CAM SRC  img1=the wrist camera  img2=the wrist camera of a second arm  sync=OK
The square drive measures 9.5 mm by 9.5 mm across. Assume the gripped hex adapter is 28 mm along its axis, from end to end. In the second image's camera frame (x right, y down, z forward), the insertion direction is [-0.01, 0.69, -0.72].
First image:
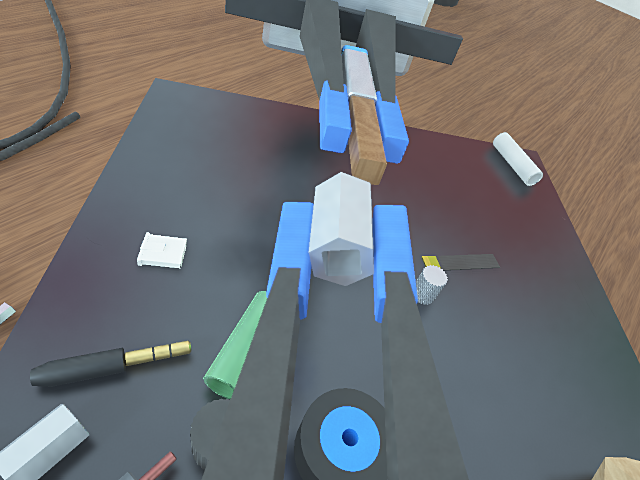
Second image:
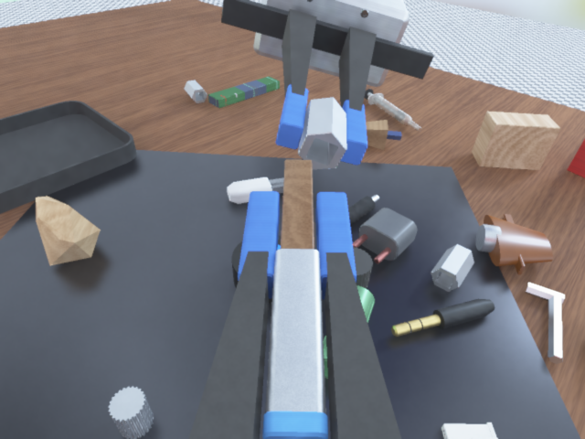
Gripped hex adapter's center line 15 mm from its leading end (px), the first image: (343, 229)
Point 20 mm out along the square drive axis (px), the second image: (298, 140)
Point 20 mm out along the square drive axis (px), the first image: (375, 212)
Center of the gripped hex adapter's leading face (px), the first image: (344, 196)
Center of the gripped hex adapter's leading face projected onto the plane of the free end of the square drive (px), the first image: (342, 170)
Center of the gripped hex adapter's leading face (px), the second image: (321, 152)
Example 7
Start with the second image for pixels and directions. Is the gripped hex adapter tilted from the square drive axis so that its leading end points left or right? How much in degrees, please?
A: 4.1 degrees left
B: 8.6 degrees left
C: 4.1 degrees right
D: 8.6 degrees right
A
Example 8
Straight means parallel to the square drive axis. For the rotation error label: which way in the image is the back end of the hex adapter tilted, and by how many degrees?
Right, 4.1°
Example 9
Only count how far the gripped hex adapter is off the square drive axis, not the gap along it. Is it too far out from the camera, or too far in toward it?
Too far out from the camera, 1.7 mm.
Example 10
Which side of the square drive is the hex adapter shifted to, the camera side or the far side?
The far side, 1.7 mm.
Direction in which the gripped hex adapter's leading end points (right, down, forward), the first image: [0.06, -0.70, 0.71]
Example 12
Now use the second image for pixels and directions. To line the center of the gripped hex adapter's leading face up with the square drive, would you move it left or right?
Left
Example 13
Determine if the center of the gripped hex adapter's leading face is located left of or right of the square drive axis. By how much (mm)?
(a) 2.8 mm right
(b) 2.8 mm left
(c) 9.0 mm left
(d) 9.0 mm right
d
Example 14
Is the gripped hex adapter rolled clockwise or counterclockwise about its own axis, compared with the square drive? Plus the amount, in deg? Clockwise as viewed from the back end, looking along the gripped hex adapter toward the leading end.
20.2 degrees counterclockwise
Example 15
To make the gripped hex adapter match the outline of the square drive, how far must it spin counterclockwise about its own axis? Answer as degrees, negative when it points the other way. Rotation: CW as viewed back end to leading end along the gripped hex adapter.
-20.2
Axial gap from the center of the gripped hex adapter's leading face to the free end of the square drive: 13.7 mm
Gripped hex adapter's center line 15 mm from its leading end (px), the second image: (323, 131)
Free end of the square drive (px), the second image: (298, 170)
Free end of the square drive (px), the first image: (369, 172)
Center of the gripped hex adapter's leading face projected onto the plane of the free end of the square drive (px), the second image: (323, 173)
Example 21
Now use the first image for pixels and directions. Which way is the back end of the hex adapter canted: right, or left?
It's canted left.
